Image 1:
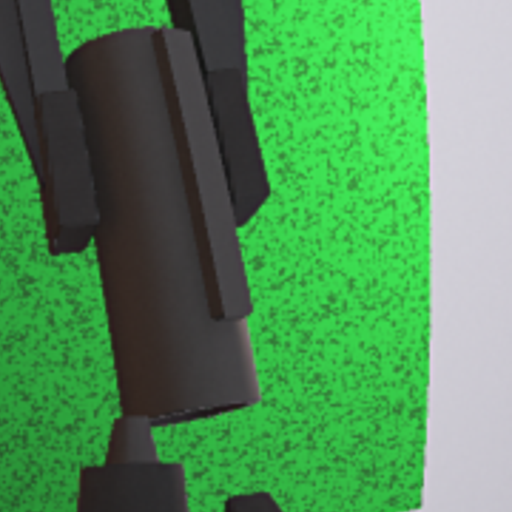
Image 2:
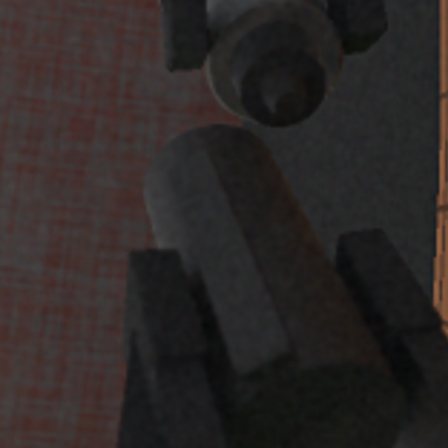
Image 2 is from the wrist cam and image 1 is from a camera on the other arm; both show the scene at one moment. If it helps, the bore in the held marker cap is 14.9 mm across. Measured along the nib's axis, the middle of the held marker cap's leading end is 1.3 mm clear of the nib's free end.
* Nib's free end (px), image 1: (130, 418)
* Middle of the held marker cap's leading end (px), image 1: (193, 416)
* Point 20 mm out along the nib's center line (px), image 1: (125, 261)
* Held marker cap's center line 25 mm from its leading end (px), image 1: (161, 239)
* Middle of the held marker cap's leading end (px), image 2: (210, 182)
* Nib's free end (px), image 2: (289, 106)
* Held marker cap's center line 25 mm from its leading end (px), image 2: (250, 281)
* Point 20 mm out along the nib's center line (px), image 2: (311, 176)
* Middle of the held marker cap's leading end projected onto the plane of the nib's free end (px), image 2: (209, 178)
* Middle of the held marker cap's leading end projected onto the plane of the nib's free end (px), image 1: (193, 425)

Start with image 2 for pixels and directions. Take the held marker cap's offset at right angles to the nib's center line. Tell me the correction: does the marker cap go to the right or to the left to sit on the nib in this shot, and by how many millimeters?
To the right, 12.7 millimeters

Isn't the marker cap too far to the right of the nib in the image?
No

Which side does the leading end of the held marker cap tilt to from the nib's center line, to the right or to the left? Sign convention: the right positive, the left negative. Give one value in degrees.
-7.2

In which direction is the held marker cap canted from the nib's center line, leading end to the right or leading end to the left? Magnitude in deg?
7.2° left

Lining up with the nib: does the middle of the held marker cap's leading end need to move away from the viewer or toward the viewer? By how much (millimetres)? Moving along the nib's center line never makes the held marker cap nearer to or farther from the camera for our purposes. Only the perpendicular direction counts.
8.1 mm toward

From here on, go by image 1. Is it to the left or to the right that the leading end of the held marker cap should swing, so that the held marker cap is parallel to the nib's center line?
Left

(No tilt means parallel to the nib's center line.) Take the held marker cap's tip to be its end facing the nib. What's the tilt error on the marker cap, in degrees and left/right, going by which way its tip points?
7.1° right
